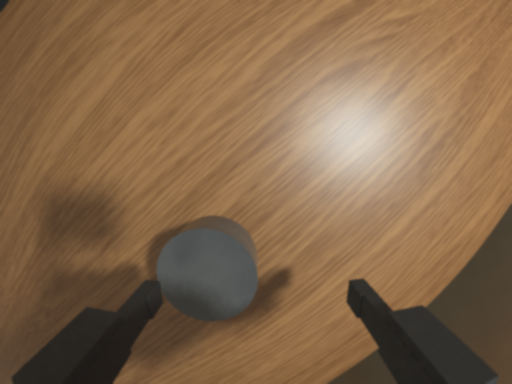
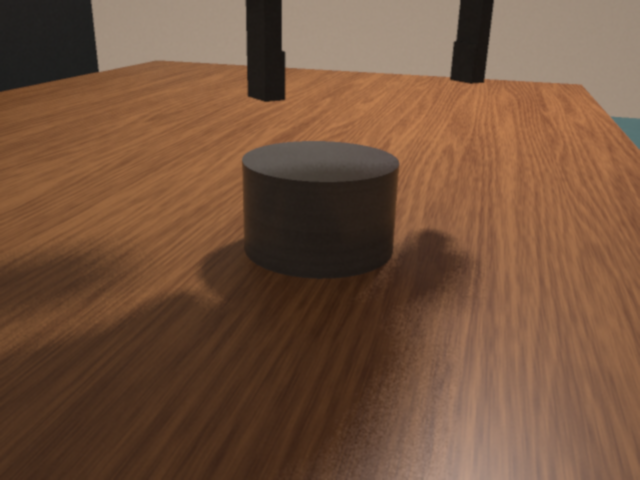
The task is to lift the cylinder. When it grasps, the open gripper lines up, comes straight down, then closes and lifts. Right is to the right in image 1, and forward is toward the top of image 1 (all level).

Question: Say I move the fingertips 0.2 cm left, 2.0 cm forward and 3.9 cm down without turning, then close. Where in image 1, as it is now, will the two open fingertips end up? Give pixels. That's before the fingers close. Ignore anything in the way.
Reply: (175, 236) and (327, 235)

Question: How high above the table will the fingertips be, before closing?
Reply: 2.6 cm

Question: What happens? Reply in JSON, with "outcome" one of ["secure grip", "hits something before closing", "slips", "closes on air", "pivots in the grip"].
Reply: {"outcome": "hits something before closing"}

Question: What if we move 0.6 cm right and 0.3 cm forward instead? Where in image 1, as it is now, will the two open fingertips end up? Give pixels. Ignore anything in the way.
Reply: (172, 288) and (358, 285)
